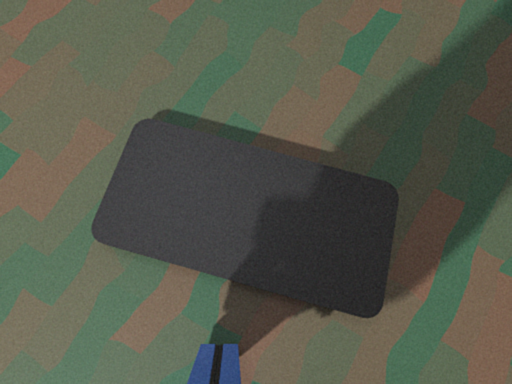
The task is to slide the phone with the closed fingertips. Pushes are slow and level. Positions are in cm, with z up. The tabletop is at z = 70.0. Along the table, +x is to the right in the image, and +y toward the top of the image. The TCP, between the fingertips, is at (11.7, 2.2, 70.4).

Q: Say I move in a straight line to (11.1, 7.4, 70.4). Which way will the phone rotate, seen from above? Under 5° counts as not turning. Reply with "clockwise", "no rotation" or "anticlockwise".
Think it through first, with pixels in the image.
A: The push goes from (219, 353) to (211, 237).
In the image, it goes mostly up.
The center of mass is at (249, 212).
The push's line passes left of the center of mass.
Pushing up, left of the center of mass, turns it clockwise.
Answer: clockwise
